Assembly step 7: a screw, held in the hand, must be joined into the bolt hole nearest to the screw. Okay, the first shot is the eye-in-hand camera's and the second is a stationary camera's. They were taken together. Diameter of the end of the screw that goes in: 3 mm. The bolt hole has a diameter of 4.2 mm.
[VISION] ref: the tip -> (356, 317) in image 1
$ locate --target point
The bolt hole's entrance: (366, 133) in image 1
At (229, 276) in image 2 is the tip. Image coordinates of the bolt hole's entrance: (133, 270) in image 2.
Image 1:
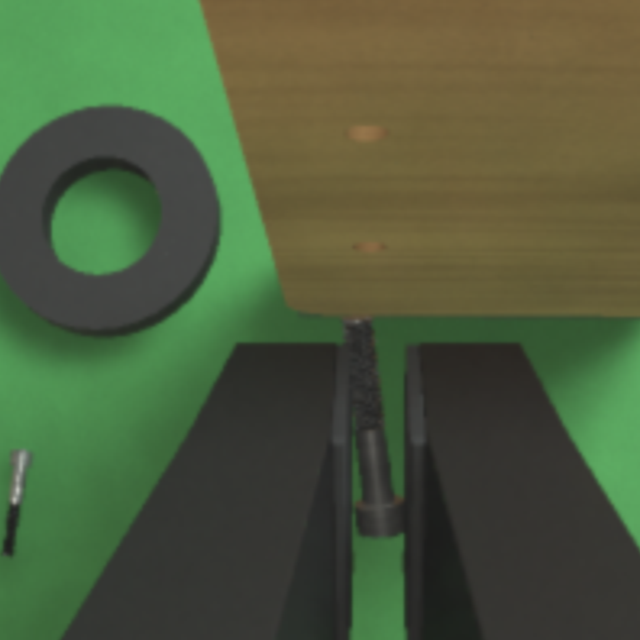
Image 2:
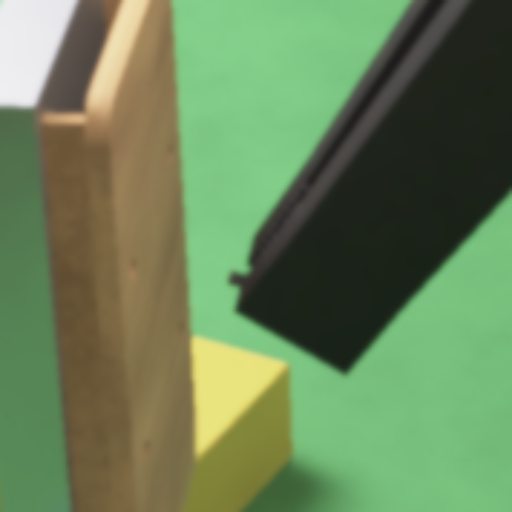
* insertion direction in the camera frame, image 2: [-0.98, -0.05, 0.19]
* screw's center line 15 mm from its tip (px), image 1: (376, 479)
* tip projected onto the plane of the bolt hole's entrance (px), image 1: (357, 133)
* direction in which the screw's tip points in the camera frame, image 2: [-0.96, -0.26, -0.11]
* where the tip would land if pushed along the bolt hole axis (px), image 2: (132, 272)
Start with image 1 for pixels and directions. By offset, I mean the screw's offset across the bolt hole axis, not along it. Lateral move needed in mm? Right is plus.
0.8 mm
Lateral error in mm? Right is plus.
-0.8 mm
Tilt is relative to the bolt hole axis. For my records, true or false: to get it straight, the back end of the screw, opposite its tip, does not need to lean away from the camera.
True
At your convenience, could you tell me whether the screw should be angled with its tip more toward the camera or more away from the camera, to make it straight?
Away
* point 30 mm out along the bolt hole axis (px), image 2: (300, 277)
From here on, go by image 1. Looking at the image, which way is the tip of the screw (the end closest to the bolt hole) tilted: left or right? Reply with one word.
left
